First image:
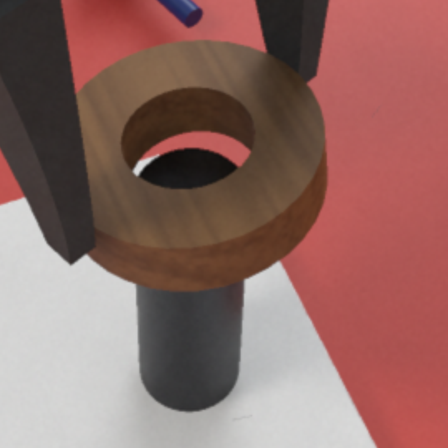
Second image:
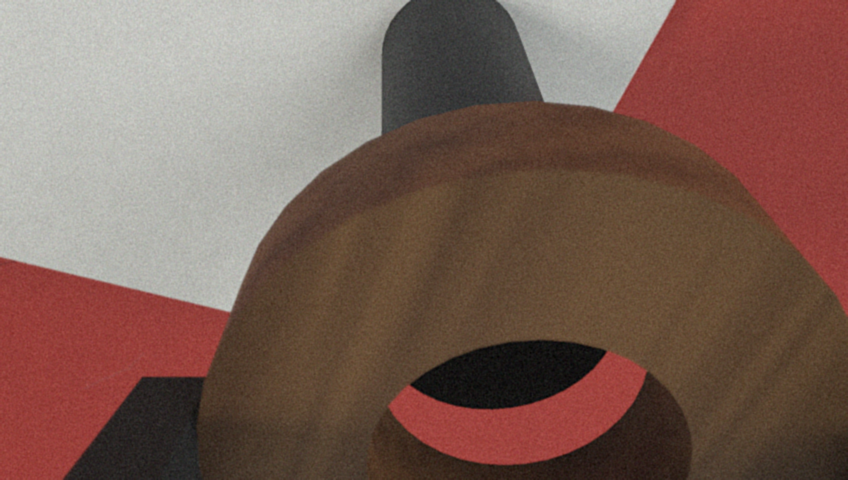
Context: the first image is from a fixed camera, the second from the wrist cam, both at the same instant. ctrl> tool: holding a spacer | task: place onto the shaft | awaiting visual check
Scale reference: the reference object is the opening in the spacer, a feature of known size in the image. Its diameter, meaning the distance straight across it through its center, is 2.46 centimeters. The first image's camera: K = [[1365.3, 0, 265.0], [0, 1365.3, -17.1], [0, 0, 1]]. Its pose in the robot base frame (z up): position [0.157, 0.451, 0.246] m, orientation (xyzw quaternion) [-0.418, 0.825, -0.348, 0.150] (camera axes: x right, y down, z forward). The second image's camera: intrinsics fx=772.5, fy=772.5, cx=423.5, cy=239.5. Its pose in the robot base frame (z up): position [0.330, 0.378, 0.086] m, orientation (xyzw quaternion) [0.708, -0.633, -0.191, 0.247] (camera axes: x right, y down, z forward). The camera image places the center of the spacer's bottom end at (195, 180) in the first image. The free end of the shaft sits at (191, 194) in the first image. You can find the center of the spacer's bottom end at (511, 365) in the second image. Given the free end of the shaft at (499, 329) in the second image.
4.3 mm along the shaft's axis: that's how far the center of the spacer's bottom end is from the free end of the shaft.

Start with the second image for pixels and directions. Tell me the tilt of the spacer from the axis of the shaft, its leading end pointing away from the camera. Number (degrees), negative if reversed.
7
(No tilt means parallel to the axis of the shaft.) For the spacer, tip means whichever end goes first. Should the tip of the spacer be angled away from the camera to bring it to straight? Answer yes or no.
no
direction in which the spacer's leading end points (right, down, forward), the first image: [0.07, 0.74, 0.67]
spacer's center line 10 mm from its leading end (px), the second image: (524, 445)
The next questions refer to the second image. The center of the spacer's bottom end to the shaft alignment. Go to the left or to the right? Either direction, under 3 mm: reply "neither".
neither
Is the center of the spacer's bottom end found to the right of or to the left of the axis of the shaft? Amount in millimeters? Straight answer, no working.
right, 0.5 mm
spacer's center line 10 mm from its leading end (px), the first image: (189, 145)
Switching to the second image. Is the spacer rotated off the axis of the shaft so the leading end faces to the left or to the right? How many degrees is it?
right, 1°
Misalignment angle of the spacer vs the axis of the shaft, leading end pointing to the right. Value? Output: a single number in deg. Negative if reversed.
1
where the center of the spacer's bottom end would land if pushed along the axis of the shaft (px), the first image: (195, 194)
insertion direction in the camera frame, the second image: [-0.04, -0.59, 0.81]
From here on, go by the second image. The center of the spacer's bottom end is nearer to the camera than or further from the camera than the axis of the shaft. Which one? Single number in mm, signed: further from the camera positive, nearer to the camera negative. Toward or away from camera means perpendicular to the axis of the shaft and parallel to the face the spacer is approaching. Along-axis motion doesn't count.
0.6
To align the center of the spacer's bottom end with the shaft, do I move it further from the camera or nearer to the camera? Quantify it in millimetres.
nearer, 0.6 mm
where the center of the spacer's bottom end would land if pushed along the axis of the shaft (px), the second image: (505, 332)
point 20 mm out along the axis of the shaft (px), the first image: (191, 128)
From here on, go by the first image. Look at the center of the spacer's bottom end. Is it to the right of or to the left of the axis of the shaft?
right
